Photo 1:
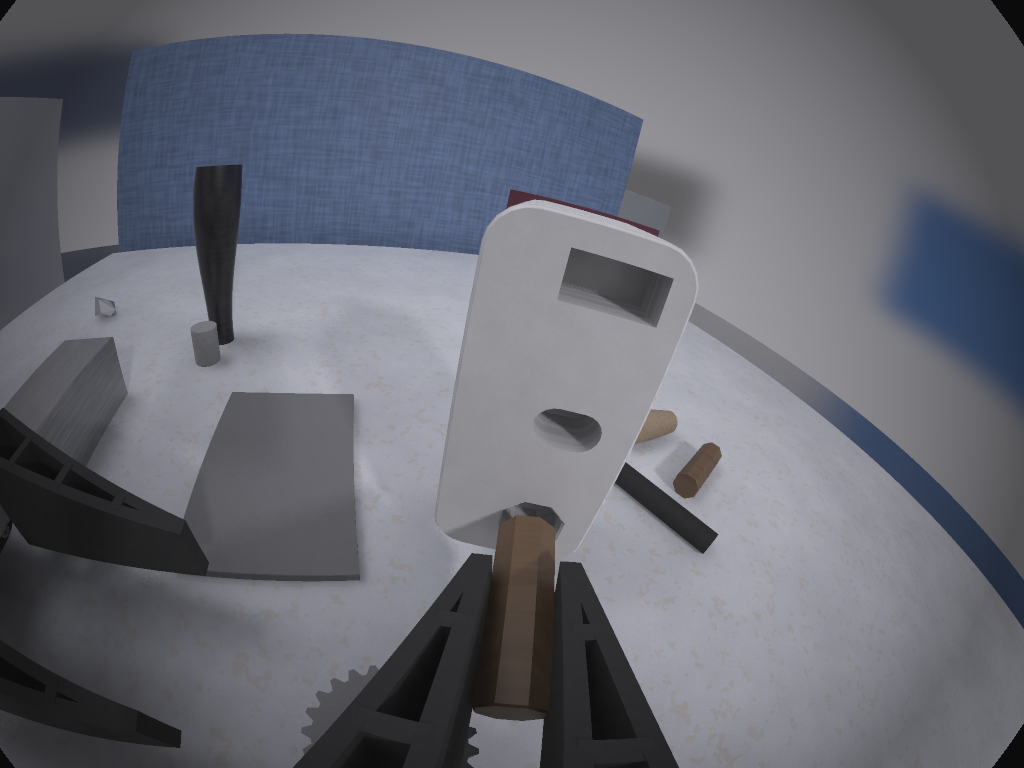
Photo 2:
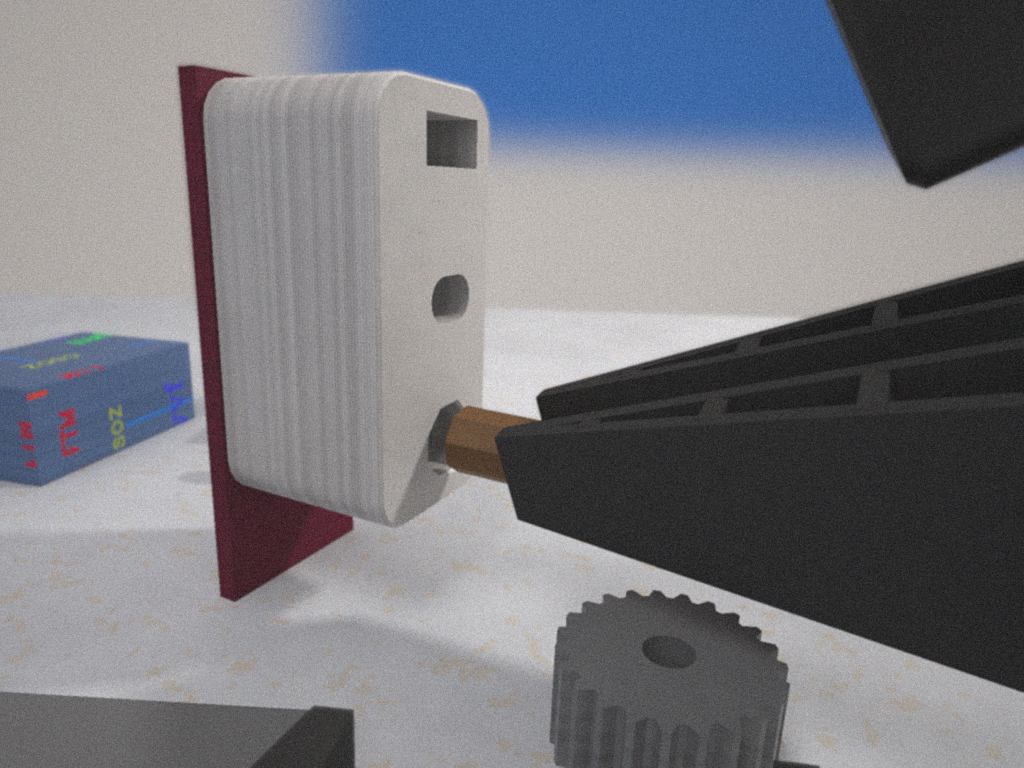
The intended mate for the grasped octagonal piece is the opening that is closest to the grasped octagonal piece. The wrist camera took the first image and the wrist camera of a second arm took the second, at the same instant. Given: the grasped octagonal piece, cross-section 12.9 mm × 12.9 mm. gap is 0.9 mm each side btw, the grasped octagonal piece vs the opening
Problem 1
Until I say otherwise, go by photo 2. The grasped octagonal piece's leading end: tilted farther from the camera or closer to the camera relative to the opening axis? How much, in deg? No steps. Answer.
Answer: Closer, 1 degree
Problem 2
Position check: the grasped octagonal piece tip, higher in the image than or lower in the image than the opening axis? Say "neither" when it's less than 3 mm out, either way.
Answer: neither
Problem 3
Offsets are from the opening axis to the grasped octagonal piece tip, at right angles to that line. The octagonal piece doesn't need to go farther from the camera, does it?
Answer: Yes, it does.
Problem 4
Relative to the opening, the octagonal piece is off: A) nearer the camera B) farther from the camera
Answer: A
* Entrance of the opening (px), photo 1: (529,525)
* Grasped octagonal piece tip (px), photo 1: (526,532)
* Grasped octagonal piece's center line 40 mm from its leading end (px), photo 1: (511,698)
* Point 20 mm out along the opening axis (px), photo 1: (523,595)
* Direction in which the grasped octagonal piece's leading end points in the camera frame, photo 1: [0.10, -0.49, 0.87]
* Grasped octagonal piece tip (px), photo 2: (460,438)
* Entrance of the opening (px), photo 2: (449,439)
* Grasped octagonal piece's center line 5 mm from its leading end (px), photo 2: (482,443)
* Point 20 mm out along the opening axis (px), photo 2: (536,458)
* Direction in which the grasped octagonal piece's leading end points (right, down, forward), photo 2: [-0.90, -0.16, 0.41]
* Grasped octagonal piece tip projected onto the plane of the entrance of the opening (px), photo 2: (447,435)
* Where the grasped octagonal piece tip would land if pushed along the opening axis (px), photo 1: (527,522)
